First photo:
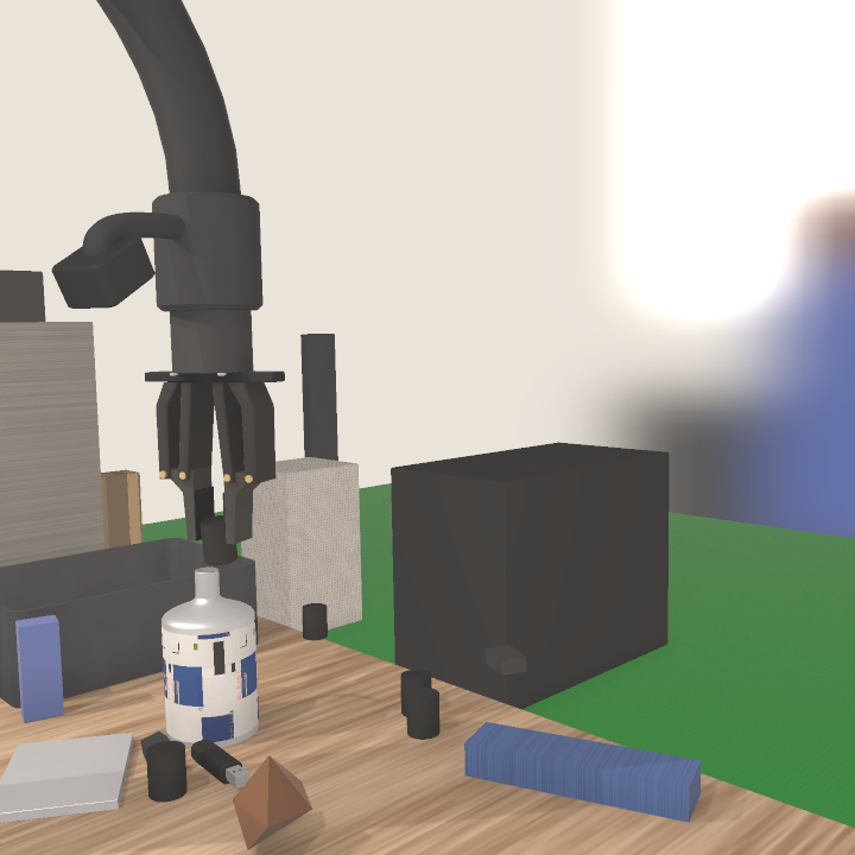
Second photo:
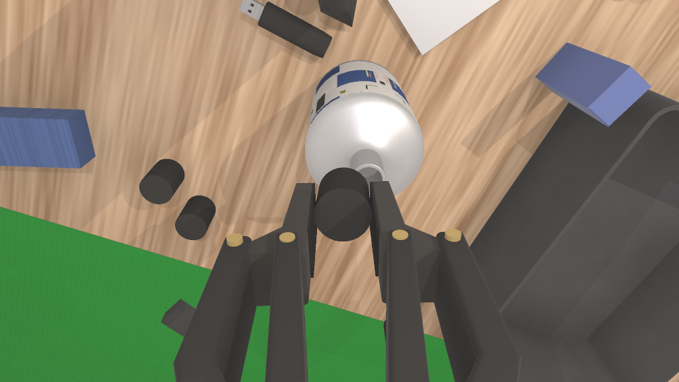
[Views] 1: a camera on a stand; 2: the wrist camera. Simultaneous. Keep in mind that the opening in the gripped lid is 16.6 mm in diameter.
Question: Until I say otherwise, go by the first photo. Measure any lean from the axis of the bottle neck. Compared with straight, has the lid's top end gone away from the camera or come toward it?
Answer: Toward
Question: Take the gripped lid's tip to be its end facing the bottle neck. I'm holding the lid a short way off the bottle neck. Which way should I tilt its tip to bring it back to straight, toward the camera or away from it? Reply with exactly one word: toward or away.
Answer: toward
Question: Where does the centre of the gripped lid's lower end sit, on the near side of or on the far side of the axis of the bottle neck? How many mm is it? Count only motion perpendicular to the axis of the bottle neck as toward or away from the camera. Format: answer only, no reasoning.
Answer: 5 mm to the near side
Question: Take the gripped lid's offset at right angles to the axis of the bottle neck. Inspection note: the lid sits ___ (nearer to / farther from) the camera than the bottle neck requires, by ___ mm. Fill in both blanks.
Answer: Nearer to, 5 mm
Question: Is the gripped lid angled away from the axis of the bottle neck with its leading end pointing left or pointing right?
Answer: right
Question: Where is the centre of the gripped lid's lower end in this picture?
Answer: [221, 559]
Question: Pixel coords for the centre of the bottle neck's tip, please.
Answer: [206, 569]
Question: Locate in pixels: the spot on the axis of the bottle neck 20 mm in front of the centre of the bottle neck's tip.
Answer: [205, 538]
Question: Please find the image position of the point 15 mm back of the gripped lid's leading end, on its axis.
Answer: [218, 536]
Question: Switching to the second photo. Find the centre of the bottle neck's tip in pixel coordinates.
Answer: [368, 180]
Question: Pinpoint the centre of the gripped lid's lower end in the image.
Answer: [343, 191]
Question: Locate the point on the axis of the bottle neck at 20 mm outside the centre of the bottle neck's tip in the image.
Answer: [371, 203]
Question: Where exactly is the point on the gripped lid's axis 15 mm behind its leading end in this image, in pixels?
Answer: [343, 204]
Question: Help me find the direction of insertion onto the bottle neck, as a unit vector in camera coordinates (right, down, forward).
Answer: [0.00, -0.48, 0.88]
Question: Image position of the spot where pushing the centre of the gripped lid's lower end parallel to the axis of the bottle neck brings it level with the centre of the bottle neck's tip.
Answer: [343, 183]
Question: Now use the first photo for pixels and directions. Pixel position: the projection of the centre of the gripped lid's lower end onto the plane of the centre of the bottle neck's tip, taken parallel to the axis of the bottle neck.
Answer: [221, 570]
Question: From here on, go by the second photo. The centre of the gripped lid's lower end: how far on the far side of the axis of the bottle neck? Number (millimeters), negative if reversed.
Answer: 0
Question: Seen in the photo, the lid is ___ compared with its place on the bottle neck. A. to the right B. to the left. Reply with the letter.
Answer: B
